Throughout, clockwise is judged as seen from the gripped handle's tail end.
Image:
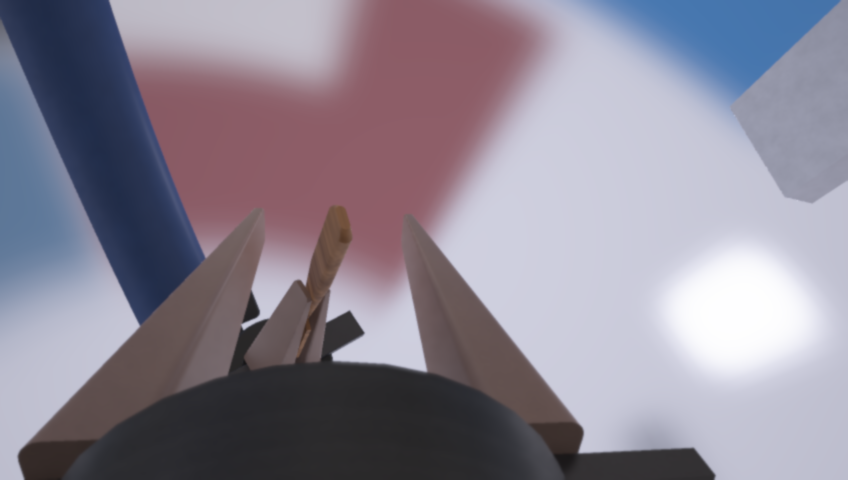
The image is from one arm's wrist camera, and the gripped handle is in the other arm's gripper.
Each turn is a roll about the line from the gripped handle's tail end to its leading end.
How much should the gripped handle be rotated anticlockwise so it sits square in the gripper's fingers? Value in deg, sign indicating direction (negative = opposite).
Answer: -18
